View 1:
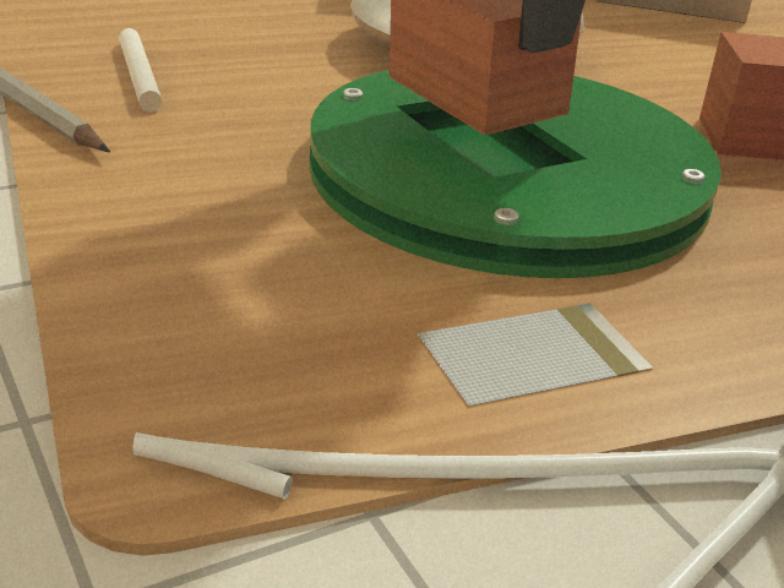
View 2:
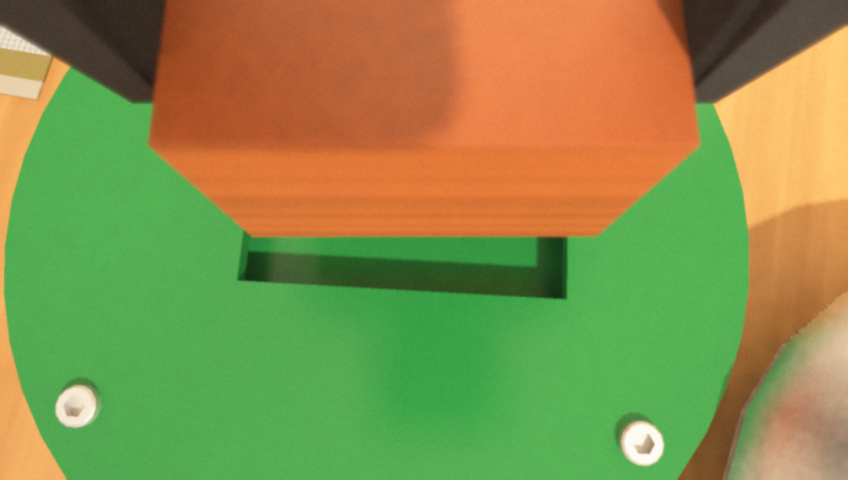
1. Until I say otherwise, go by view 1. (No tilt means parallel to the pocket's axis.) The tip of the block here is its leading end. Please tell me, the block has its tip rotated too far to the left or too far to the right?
Too far to the right.
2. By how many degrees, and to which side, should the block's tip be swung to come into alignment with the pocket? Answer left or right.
3 degrees, left
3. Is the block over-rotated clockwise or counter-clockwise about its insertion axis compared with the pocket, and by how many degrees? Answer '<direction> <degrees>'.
counter-clockwise 3
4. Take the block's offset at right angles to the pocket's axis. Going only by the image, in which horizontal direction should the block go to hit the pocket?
Rightward
